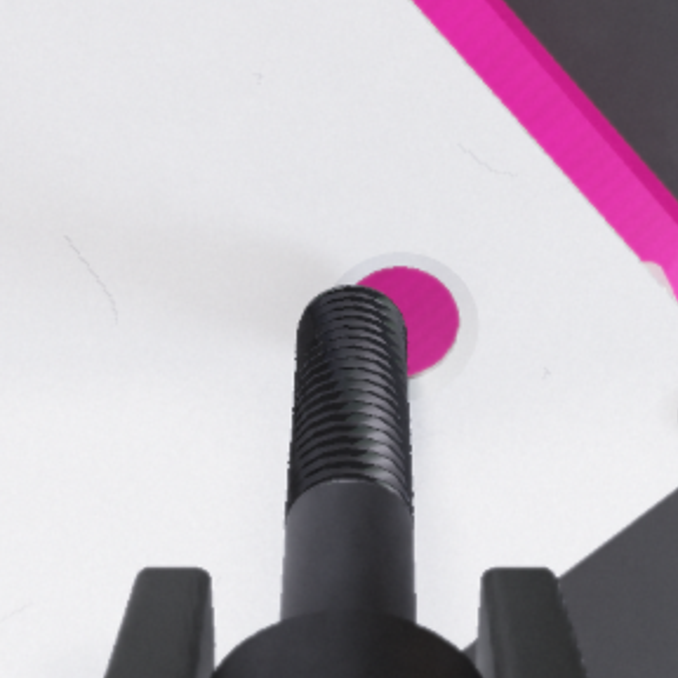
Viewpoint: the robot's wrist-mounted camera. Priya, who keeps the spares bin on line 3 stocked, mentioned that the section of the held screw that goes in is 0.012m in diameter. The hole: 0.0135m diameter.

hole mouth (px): (399, 329)
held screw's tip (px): (351, 330)
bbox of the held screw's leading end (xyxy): [298, 283, 405, 375]
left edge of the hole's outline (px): (337, 332)
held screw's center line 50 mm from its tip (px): (347, 647)
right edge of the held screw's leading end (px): (405, 328)
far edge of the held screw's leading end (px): (354, 376)
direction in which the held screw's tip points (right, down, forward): [0.01, -0.67, 0.74]
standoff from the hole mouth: 4 mm
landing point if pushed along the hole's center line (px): (351, 316)
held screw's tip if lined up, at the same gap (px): (400, 343)
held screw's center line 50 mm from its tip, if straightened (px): (354, 580)
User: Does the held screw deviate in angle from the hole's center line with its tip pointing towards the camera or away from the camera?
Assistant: towards
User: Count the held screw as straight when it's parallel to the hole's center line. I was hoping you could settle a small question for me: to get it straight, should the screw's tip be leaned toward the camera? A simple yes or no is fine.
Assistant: No
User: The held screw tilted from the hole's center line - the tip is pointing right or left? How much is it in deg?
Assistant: right, 1°
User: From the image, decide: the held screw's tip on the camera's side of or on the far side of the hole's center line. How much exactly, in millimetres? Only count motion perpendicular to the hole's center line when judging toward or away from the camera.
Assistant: camera's side, 2 mm
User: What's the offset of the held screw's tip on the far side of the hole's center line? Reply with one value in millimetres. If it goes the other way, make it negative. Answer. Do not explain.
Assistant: -2
